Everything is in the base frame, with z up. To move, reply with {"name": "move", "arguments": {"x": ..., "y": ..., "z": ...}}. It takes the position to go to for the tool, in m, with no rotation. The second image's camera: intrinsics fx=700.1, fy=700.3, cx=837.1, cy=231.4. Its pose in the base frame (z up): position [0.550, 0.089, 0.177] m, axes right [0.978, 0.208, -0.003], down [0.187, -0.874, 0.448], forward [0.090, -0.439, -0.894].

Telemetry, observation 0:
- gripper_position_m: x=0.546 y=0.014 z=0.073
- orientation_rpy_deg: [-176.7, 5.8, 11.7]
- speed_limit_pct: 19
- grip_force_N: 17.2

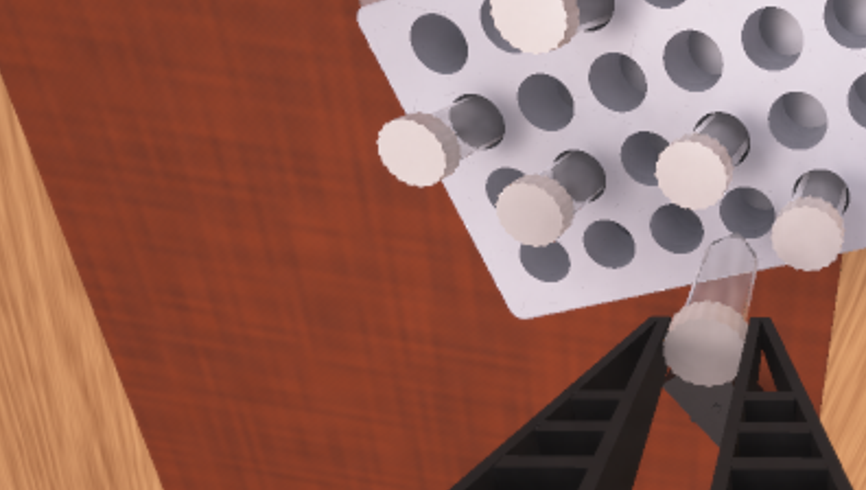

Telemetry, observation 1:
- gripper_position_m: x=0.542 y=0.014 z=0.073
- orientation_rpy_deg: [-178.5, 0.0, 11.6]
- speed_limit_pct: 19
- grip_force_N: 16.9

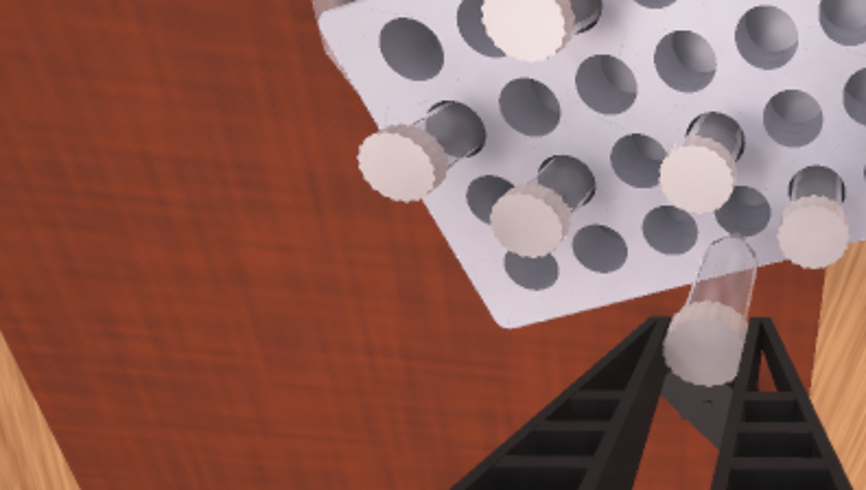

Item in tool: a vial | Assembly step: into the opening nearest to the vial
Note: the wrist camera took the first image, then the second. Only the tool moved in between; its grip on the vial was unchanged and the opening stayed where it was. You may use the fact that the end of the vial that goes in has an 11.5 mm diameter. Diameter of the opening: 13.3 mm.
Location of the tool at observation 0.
x=0.546 y=0.014 z=0.073
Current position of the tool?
x=0.542 y=0.014 z=0.073
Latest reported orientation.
[-178.5, 0.0, 11.6]
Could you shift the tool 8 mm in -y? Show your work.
Now at x=0.542 y=0.014 z=0.073
Move by x=0.000 y=-0.008 z=0.000
x: 0.542 + 0.000 = 0.542
y: 0.014 - 0.008 = 0.006
z: 0.073 + 0.000 = 0.073
Answer: {"name": "move", "arguments": {"x": 0.542, "y": 0.006, "z": 0.073}}
